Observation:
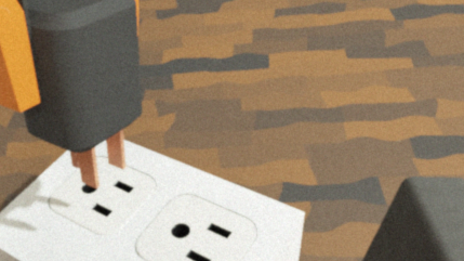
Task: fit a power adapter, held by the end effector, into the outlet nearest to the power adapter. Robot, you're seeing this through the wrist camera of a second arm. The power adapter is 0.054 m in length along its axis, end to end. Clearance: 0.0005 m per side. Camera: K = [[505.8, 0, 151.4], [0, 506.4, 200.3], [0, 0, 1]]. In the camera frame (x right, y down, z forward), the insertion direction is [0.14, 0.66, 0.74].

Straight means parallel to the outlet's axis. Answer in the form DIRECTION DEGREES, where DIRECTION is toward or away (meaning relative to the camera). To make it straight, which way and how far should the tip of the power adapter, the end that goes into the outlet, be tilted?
away 10
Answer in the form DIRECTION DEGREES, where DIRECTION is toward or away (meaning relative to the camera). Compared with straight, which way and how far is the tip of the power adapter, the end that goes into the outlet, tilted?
toward 10
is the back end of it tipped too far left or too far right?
right
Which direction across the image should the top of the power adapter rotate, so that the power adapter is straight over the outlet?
Left
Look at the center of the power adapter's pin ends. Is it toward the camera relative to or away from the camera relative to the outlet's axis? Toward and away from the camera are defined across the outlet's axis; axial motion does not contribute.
Toward
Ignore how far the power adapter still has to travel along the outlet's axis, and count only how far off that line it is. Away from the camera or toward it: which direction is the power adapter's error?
Toward the camera.
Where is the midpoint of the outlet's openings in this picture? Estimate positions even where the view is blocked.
[101, 192]
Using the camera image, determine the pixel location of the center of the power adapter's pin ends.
[92, 170]
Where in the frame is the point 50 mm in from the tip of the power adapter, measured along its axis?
[72, 12]
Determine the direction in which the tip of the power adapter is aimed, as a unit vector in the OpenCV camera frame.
[0.04, 0.80, 0.60]
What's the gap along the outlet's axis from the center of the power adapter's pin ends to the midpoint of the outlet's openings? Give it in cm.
2.1 cm
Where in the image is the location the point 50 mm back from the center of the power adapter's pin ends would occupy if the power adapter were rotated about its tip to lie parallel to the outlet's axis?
[47, 30]
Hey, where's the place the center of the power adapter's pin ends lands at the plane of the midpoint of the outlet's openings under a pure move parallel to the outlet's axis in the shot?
[105, 211]
